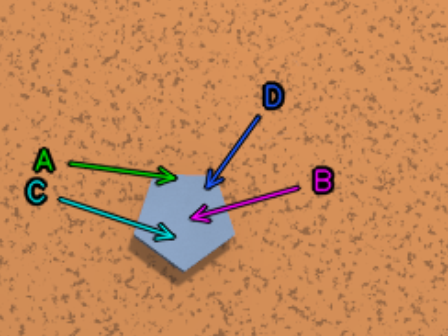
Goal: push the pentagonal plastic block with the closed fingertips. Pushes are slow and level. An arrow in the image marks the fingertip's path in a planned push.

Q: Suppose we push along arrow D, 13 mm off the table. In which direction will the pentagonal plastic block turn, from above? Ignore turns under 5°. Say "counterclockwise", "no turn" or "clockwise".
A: no turn
